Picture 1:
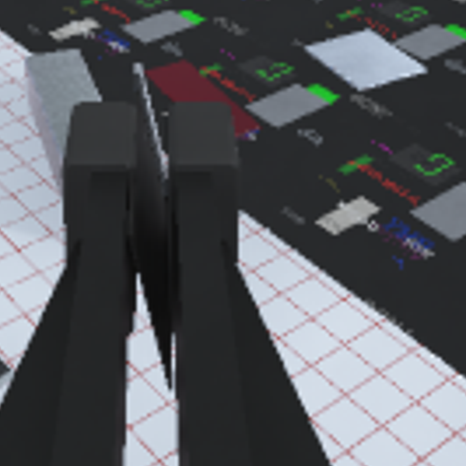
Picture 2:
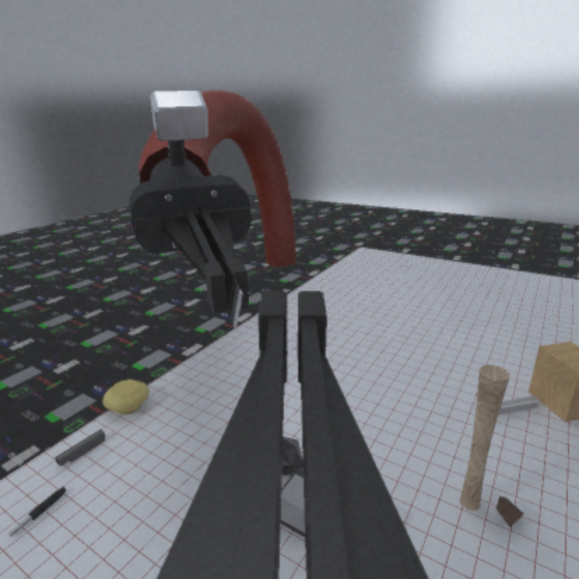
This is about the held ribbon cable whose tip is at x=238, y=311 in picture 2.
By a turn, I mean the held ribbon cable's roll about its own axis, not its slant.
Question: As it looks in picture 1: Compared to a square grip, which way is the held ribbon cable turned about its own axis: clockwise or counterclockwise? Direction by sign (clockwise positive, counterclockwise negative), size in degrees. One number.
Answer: -12
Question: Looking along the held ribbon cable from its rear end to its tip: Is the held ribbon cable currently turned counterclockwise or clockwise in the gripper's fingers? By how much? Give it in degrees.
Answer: Counterclockwise, 12°
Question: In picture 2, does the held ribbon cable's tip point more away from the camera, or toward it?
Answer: Toward
